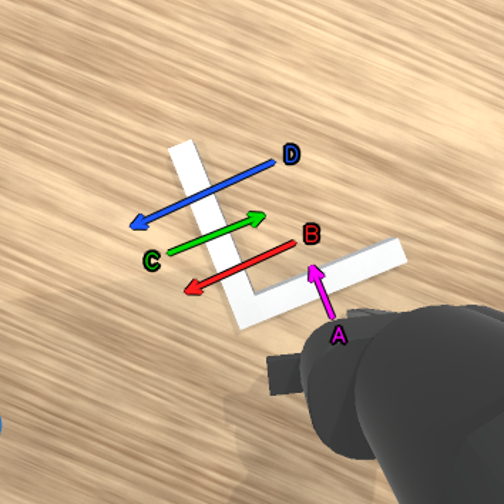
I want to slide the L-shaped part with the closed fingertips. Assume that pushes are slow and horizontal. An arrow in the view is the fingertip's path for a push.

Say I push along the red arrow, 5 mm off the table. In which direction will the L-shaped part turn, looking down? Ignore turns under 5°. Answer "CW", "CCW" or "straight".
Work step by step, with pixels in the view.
The push goes from (293, 242) to (187, 291).
In the view, it goes mostly left.
The center of mass is at (266, 253).
The push's line passes through the center of mass.
Pushing left, through the center of mass, slides it with almost no turn.
Answer: straight
